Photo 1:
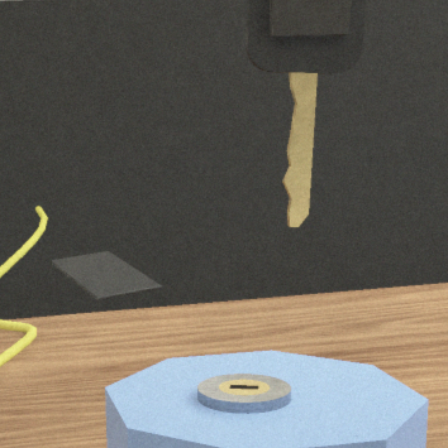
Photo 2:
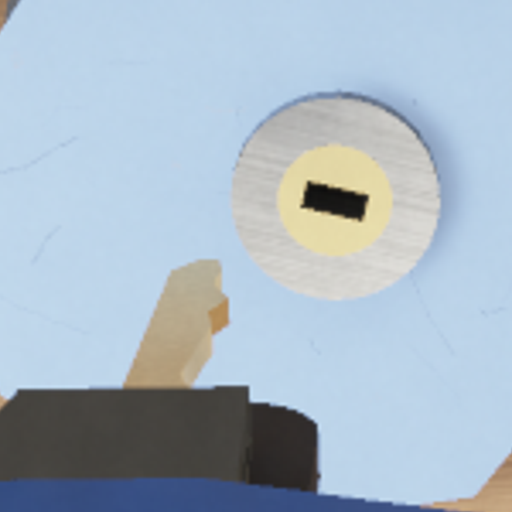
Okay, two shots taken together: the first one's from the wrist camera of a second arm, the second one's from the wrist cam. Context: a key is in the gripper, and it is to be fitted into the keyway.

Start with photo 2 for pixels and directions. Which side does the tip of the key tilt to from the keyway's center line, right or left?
Right
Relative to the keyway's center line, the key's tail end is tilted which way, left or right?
Left
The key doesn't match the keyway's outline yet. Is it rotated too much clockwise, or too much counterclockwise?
It's rotated too much counterclockwise.
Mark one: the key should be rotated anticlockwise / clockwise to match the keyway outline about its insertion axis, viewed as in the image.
clockwise
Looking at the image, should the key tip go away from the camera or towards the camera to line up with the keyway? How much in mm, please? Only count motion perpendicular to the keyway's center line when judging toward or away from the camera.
Away, 4 mm
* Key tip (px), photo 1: (293, 226)
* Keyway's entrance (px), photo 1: (244, 387)
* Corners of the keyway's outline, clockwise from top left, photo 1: (230, 384), (259, 385), (258, 389), (229, 388)
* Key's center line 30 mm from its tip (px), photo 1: (301, 87)
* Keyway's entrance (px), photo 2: (335, 201)
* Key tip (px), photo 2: (210, 272)
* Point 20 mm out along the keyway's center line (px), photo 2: (330, 262)
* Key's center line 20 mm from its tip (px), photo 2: (180, 356)
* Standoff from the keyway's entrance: 39 mm
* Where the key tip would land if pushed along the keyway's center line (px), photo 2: (240, 149)
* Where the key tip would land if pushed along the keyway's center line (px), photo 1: (290, 393)
